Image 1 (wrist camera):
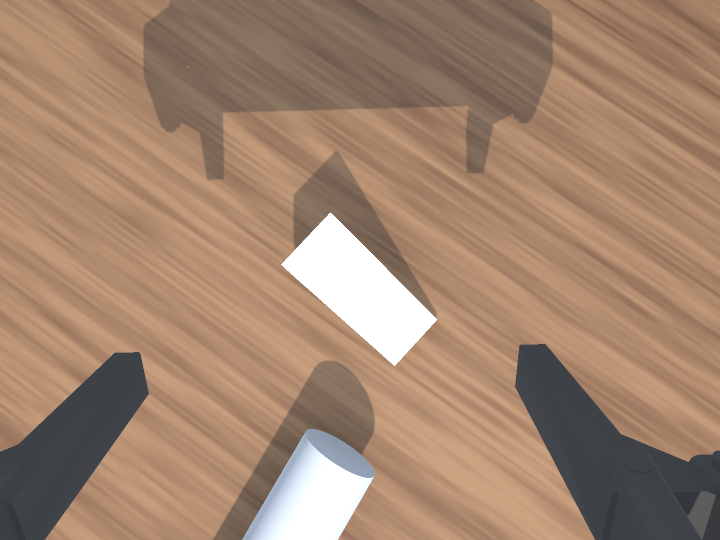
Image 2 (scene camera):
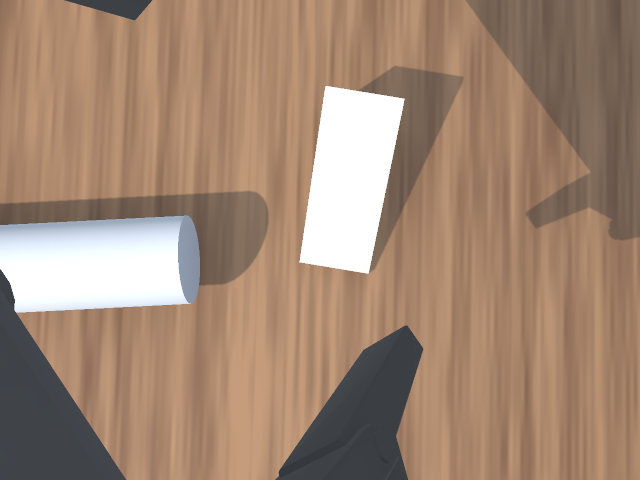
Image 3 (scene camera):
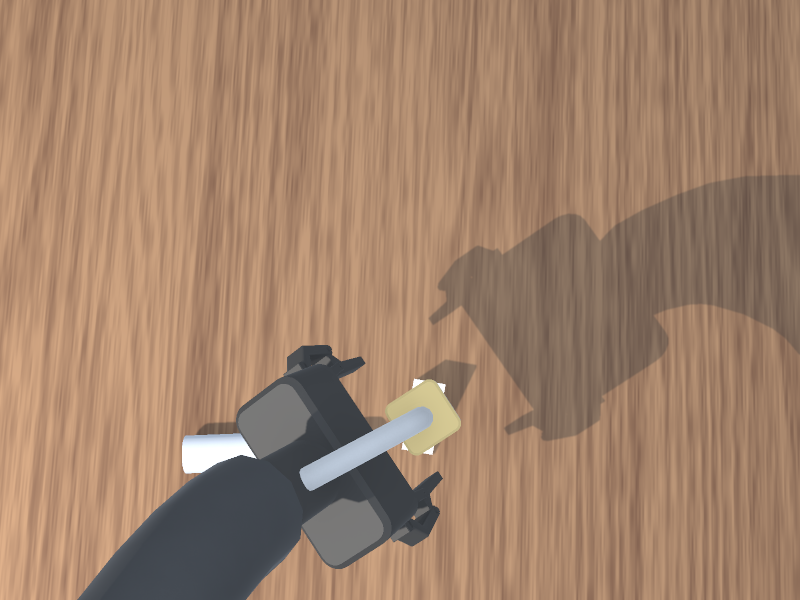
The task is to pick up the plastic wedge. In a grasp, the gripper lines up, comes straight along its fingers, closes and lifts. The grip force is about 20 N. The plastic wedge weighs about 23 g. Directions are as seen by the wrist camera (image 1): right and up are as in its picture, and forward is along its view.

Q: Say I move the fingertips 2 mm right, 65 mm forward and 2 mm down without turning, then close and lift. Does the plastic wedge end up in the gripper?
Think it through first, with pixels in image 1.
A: Open fingertips: [223, 342] and [468, 337]
Their height above the table: 10 mm
Way in: clear.
The fingers overlap it by 2 mm from their tips.
They meet a corner or a slope.
That's too steep for friction to hold.
Answer: No.
